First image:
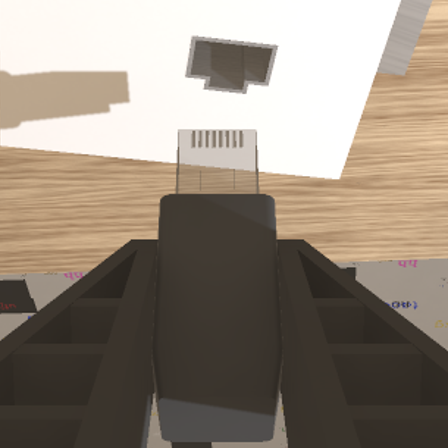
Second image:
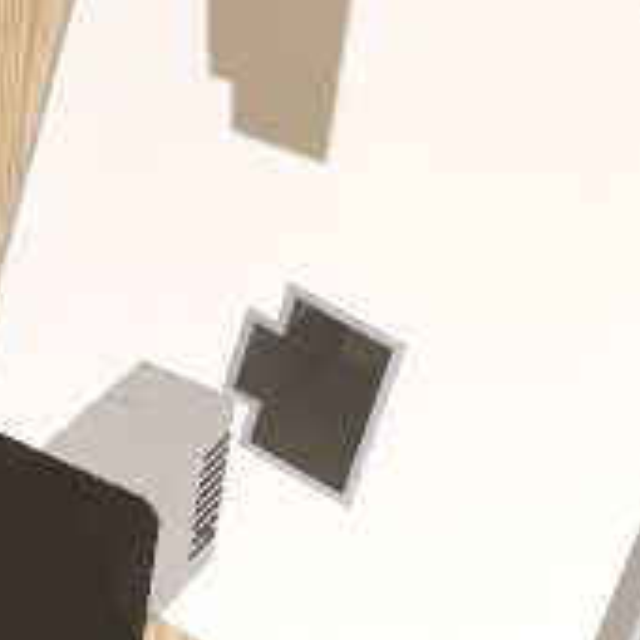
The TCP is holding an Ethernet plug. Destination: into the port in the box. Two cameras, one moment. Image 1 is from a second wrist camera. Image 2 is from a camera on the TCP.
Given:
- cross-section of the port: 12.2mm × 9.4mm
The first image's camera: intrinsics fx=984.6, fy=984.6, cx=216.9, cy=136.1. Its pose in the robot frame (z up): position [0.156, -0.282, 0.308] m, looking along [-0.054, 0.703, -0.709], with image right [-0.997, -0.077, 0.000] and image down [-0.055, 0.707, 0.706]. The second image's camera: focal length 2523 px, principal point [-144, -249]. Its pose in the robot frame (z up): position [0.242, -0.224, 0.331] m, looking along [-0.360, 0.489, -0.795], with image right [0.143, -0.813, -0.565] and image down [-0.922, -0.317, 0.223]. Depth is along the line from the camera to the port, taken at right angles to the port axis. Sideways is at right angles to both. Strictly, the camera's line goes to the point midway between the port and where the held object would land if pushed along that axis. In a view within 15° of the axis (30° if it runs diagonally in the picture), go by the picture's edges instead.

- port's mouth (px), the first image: [231, 61]
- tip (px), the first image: [217, 144]
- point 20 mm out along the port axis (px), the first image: [232, 151]
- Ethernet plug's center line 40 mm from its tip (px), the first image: [217, 377]
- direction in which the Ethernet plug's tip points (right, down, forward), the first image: [0.00, -0.71, 0.71]
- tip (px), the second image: [178, 458]
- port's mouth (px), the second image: [319, 396]
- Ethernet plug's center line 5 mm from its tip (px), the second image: [140, 494]
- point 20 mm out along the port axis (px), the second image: [182, 535]
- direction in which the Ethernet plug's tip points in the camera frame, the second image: [0.56, -0.22, 0.79]
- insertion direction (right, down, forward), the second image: [0.56, -0.22, 0.79]
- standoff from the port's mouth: 16 mm
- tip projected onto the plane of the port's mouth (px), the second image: [287, 353]
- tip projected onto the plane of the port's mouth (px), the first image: [217, 74]
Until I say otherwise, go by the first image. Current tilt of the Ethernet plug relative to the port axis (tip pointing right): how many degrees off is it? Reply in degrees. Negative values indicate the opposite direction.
0
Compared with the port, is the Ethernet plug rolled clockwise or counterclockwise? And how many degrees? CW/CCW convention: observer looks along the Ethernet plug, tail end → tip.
counterclockwise, 8 degrees
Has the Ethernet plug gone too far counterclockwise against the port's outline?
Yes
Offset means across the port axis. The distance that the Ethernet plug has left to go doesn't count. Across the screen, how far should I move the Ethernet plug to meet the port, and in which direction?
2 mm to the right
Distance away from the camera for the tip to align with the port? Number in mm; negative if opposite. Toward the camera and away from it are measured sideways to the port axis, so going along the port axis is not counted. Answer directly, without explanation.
-3
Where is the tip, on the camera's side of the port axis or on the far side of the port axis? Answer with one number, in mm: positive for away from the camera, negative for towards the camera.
3
